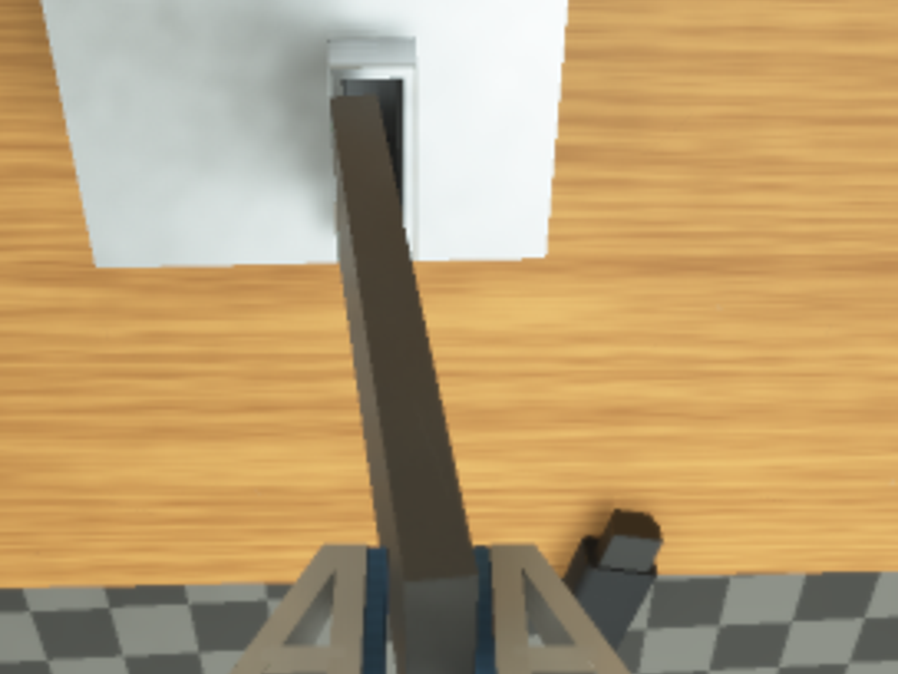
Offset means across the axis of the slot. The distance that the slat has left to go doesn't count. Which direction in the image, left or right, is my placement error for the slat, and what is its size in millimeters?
Left, 3 mm
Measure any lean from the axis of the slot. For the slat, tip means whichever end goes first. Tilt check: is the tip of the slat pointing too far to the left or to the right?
left
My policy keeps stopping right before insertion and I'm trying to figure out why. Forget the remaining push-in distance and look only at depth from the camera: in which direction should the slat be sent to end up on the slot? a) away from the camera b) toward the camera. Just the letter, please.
a
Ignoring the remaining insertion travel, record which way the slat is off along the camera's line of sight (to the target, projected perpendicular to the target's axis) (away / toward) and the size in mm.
Toward, 1 mm
